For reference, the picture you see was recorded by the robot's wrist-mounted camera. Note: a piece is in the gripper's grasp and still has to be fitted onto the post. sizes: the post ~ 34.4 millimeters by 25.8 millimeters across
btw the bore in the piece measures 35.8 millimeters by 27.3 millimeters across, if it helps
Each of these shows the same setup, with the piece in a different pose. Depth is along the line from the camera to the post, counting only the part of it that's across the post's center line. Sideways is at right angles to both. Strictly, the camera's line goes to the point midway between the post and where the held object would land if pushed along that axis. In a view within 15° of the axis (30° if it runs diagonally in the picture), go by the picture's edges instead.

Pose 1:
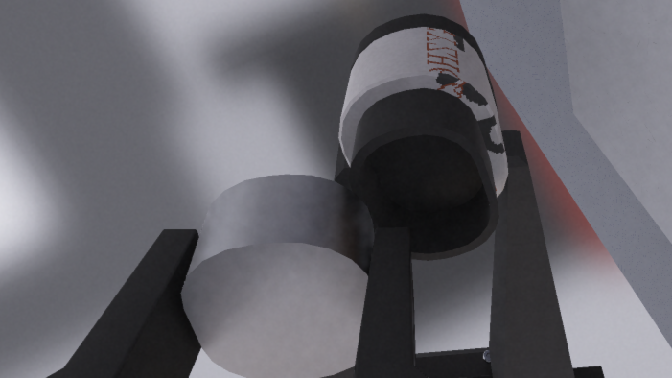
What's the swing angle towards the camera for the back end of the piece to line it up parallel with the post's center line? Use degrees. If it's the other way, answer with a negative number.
2
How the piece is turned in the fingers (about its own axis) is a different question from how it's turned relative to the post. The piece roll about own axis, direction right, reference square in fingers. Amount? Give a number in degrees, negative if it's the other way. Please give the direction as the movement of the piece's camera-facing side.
0
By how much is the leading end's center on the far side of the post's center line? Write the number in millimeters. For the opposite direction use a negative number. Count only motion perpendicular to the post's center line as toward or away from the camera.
12.3
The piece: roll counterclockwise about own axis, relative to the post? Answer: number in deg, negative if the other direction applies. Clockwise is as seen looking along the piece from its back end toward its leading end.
-16

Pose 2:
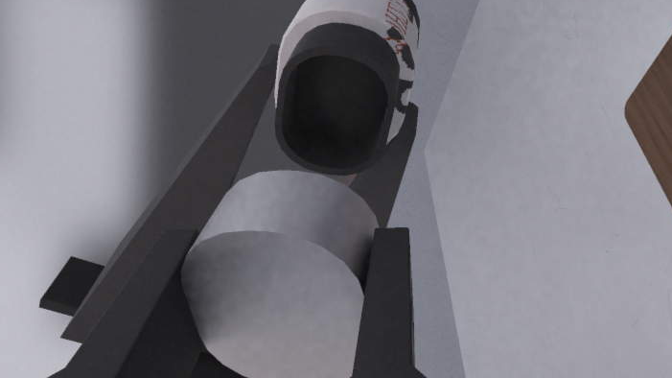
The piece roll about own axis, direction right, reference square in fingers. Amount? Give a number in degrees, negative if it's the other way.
0
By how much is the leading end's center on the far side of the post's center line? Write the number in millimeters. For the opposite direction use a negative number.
12.5
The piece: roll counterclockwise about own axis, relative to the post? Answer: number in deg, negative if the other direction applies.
14

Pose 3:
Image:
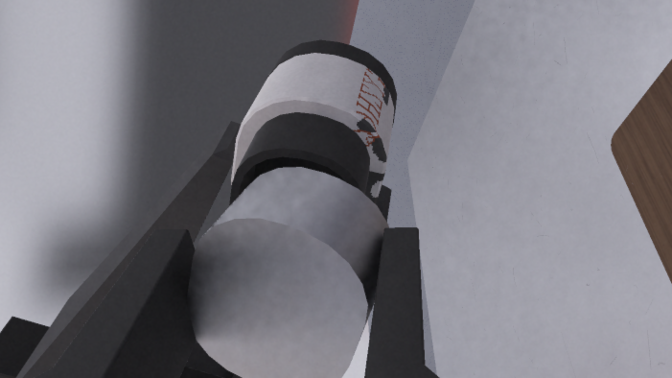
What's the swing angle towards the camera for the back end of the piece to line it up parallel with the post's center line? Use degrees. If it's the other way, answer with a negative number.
-2
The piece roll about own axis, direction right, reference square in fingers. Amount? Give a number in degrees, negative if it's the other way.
19
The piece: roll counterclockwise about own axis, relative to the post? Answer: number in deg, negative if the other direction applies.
-2

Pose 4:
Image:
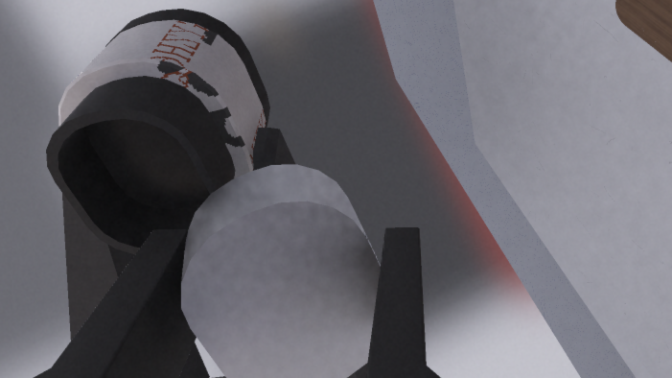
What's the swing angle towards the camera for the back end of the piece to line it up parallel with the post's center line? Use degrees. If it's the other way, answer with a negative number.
-15
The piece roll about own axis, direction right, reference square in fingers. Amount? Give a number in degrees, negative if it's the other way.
-19
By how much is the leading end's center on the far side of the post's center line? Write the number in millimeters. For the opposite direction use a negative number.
1.0
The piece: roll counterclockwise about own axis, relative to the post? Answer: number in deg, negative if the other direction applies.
5

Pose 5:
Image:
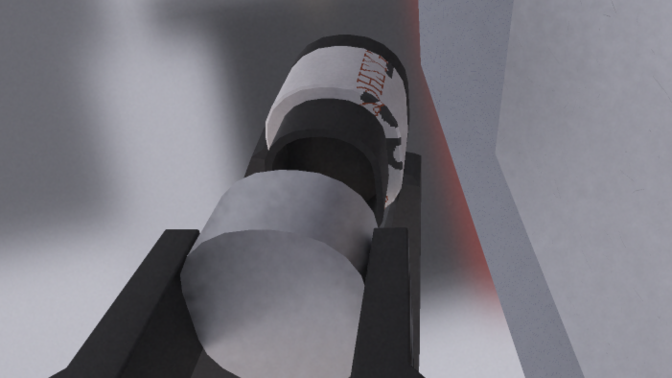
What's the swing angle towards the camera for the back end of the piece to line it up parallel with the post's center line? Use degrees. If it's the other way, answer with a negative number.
-1
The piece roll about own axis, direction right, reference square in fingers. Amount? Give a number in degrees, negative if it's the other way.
0
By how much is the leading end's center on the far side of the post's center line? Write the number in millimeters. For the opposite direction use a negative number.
-2.6
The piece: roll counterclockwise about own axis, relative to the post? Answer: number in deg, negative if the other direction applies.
0

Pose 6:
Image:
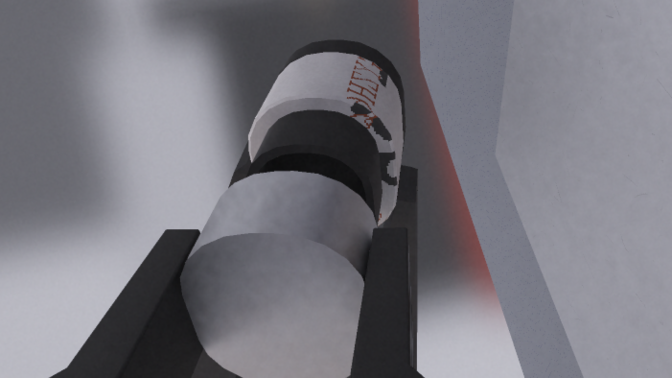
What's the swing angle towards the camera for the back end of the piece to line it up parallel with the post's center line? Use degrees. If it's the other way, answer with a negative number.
0
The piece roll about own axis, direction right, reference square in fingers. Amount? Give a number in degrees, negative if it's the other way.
0
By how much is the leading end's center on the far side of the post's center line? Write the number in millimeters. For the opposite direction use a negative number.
0.0
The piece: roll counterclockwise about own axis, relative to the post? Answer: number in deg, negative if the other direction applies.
0
